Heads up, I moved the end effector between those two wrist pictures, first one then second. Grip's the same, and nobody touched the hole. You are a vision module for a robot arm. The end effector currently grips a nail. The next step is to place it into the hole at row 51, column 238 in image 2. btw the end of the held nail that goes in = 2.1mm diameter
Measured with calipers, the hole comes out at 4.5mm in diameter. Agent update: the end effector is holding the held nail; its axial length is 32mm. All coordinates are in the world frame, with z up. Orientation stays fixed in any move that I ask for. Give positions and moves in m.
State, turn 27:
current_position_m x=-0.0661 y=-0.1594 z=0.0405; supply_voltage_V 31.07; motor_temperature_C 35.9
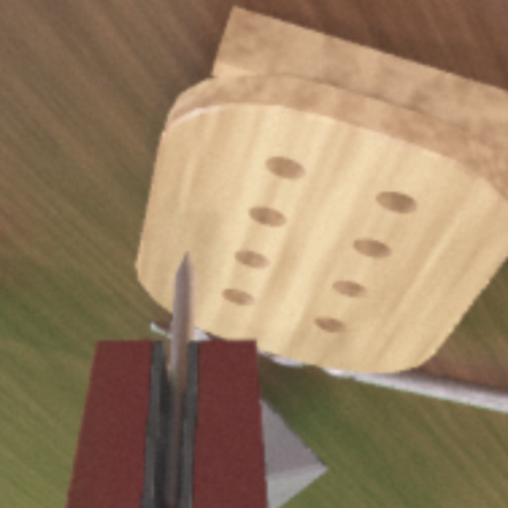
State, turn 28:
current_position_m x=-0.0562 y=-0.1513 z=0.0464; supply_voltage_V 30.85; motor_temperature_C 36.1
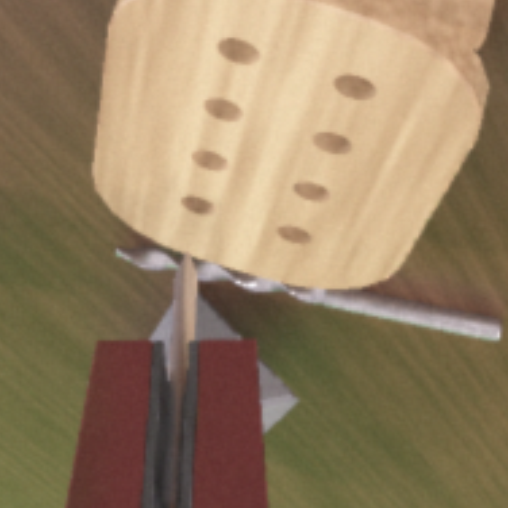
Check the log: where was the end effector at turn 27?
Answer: x=-0.0661 y=-0.1594 z=0.0405

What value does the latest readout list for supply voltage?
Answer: 30.85 V
